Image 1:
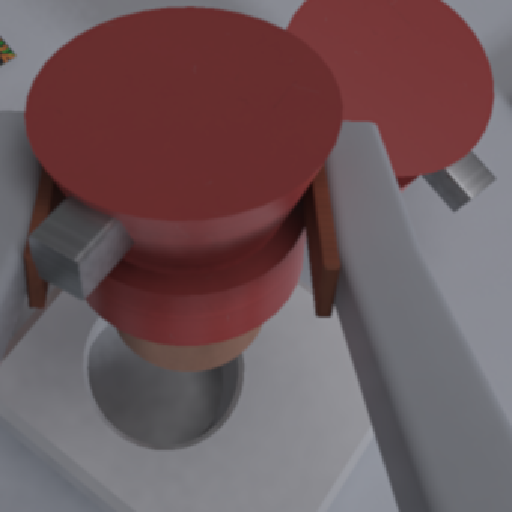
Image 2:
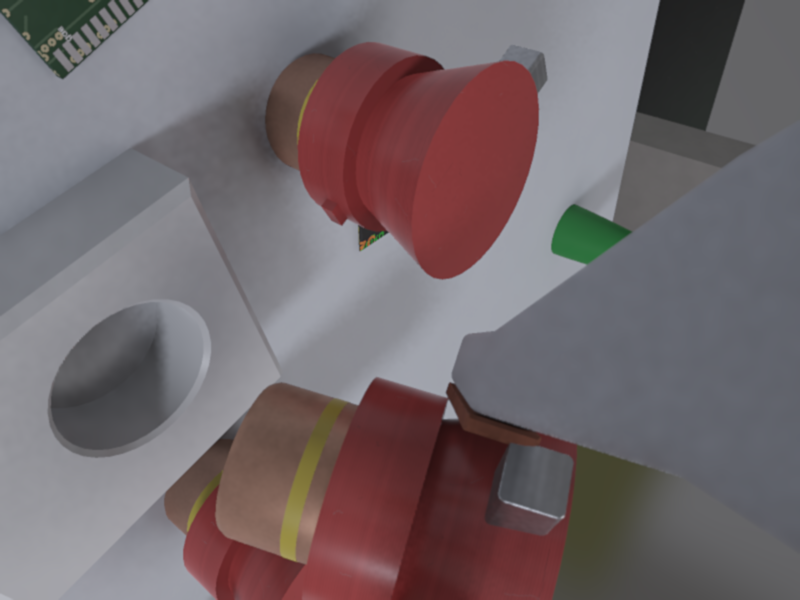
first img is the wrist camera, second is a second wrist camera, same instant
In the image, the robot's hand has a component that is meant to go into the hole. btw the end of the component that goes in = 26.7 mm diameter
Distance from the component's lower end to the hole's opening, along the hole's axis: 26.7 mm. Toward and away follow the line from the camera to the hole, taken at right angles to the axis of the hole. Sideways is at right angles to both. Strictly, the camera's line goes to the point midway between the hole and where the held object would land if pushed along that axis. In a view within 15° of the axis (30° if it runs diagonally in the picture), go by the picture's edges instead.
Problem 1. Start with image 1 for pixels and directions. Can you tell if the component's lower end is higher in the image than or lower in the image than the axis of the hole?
higher
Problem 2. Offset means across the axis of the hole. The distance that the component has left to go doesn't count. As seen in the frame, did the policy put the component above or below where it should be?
Above
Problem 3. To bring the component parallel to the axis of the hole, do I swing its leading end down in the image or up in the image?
up
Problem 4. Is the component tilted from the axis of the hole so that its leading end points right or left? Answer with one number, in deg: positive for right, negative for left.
9
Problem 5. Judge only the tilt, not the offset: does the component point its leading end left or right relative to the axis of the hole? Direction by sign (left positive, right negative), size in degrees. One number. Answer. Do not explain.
-9
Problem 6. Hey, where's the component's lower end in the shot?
(188, 309)
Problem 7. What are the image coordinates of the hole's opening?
(164, 365)
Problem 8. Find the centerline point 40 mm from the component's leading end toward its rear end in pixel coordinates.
(184, 147)
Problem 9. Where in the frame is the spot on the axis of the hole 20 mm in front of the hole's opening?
(180, 345)
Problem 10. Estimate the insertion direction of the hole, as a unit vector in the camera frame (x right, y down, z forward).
[-0.16, 0.38, 0.91]
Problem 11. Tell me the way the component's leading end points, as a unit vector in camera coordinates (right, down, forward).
[0.02, 0.71, 0.71]
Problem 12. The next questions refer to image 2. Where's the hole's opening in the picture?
(137, 379)
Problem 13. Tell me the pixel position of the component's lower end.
(251, 455)
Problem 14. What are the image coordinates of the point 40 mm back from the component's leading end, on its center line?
(479, 528)
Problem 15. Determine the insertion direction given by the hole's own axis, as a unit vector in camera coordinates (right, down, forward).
[-0.77, -0.41, 0.48]
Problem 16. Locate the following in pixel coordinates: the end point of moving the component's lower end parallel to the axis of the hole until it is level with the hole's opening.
(159, 382)
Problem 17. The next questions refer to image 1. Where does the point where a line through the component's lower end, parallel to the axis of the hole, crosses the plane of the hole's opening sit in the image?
(167, 340)
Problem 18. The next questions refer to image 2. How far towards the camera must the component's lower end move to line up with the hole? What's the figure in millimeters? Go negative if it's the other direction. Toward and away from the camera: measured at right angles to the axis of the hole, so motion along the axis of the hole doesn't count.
4.7
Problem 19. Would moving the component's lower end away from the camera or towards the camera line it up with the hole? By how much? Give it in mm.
towards, 4.7 mm
